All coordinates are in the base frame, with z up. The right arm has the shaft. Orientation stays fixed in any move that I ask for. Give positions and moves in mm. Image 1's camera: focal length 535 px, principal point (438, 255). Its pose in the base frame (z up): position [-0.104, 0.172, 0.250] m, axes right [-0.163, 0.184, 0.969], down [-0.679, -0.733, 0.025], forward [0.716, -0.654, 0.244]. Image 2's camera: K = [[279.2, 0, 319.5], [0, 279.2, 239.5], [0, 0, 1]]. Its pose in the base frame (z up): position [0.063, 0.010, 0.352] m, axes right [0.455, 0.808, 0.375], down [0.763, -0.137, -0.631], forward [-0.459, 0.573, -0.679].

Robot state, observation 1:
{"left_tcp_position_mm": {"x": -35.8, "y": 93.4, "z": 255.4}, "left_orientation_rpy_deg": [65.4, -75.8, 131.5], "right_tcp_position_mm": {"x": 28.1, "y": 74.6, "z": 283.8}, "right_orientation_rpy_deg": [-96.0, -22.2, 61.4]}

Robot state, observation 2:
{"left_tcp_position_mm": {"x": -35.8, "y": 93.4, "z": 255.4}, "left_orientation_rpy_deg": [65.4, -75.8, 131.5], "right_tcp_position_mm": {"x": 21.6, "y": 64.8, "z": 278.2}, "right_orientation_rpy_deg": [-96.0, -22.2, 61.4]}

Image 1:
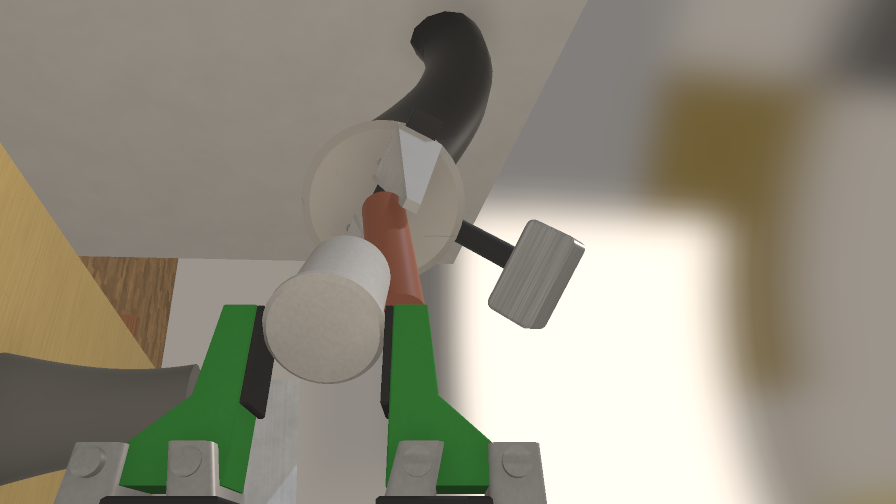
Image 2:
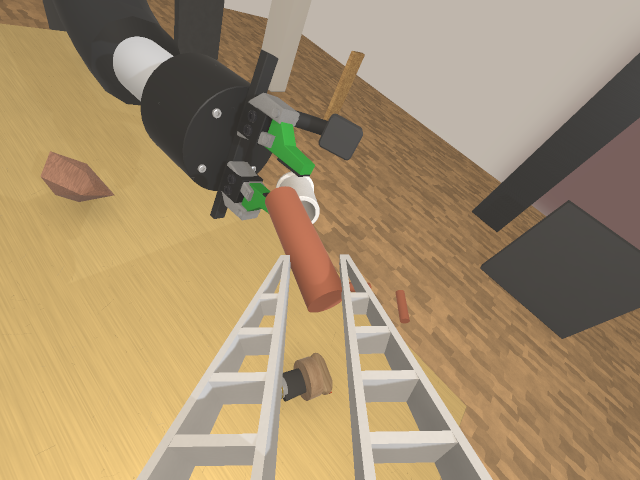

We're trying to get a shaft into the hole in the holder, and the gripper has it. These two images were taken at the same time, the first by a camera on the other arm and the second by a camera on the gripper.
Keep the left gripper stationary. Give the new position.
{"x": -35.8, "y": 93.4, "z": 255.4}
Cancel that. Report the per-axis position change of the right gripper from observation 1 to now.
{"x": -6.5, "y": -9.8, "z": -5.6}
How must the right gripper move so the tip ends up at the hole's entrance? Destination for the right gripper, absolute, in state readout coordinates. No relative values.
{"x": 18.2, "y": 82.3, "z": 263.8}
